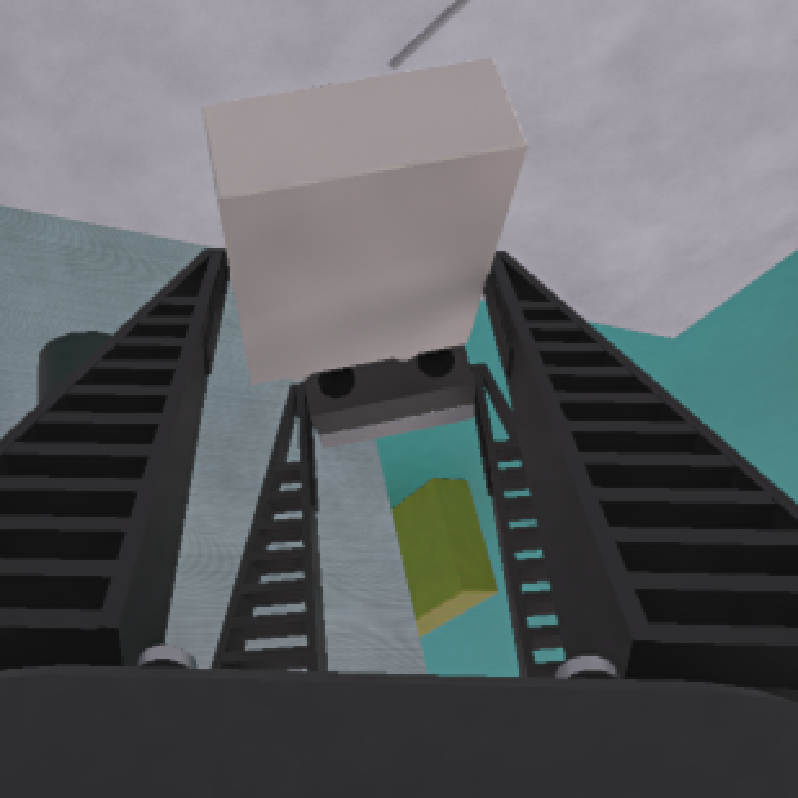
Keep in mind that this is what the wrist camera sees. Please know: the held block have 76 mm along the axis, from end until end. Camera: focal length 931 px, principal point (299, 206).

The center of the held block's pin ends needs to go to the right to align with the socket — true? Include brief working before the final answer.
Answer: Tip at (349, 353), socket at (385, 369)
Gap along the axis ≈ 13.3 mm
Pushed straight in, it lands at (355, 376)
Its miss has a component of 31.0 px to the left
Scale that way ≈ 4.68 px/mm
Offset = 31.0 / 4.68 = 6.6 mm
So: yes

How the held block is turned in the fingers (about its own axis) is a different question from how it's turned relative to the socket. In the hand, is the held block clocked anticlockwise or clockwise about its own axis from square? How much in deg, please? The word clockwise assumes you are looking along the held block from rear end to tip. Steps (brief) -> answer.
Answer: Across its tip, its midline runs from (279, 366) to (419, 340)
Square in the fingers, that would run from (277, 352) to (422, 354)
So it's rolled about 12° anticlockwise
So: anticlockwise, 12°

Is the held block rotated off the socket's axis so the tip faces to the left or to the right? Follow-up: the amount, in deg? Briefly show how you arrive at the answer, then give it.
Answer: Tip at (349, 353)
50 mm back along its center line: (356, 225)
If it were straight, that would be at (320, 232)
The difference has a component of 36.5 px to the right
At about 6.4 px/mm, that's 36.5 / 6.4 = 5.7 mm
Its rear end leans asin(5.7 / 50) = 7° that way, so its tip points to the left
So: left, 7°

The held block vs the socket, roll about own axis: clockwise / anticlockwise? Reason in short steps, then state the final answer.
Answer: Across its tip, its midline runs from (279, 366) to (419, 340)
Matched to the socket, that would run from (278, 364) to (420, 342)
So it's rolled about 2° anticlockwise
So: anticlockwise
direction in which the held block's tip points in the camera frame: [0.03, 0.53, 0.85]
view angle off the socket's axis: 21°
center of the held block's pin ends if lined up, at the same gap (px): (381, 345)
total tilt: 7°
